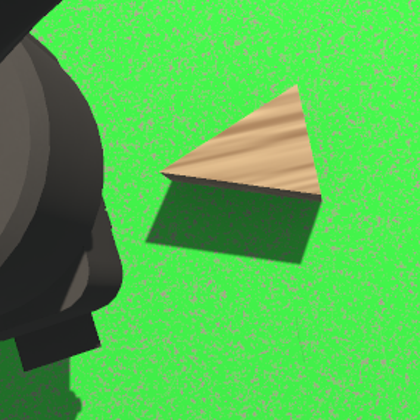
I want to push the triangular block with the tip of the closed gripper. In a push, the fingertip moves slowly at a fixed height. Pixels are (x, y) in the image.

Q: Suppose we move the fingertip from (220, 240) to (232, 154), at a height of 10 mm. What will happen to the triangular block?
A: It slides, and turns clockwise by about 45° (seen from above).
